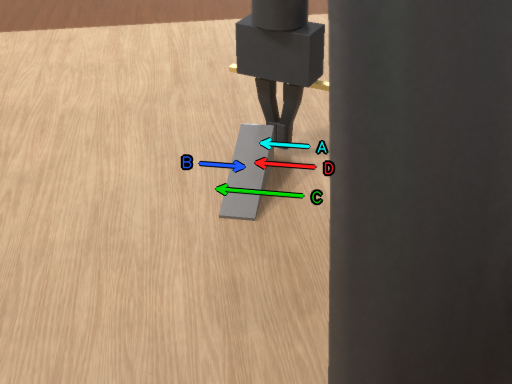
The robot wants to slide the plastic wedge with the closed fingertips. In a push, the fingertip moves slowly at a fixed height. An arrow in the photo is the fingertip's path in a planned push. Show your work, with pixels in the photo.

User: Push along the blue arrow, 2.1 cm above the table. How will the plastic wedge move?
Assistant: Center of mass: (250, 166)
Path: (200, 163) to (243, 166)
Looking along the push, its line passes 1.3 cm right of the center of mass.
Pushing on the right turns it counterclockwise.
Answer: It slides, and turns counterclockwise by about 25° (seen from above).
